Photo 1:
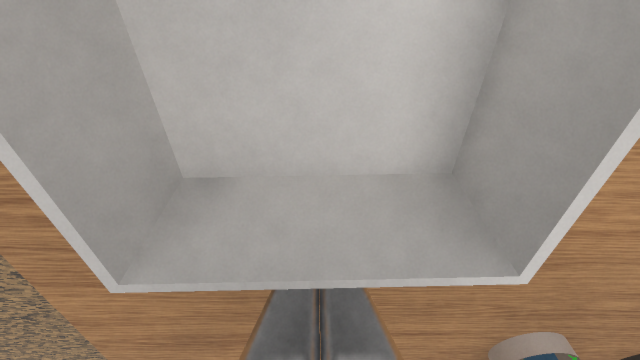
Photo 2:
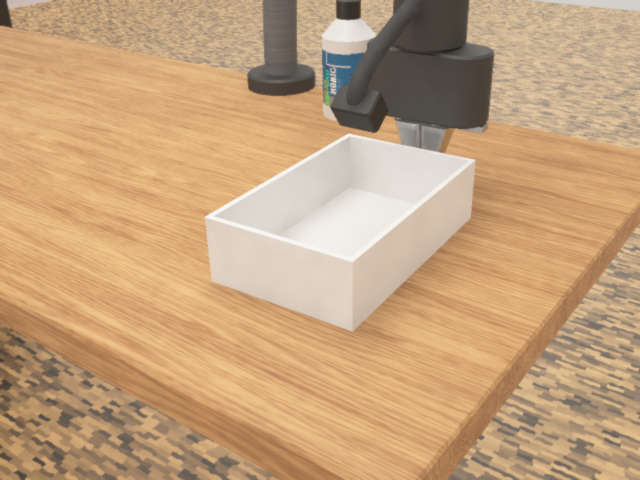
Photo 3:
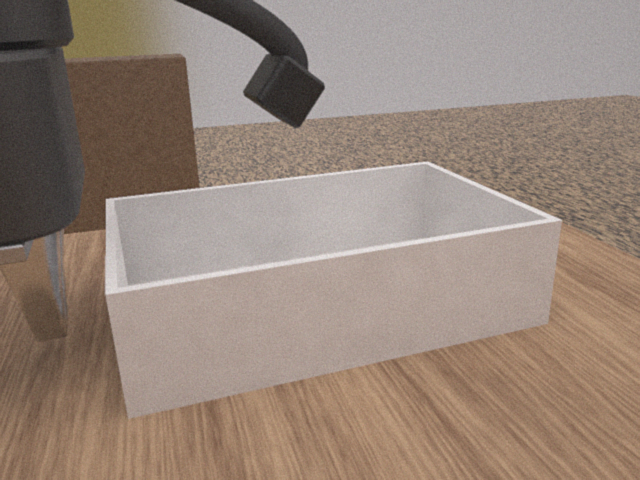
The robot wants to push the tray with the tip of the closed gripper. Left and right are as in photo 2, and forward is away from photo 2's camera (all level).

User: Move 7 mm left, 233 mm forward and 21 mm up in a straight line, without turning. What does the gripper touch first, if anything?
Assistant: The bottle
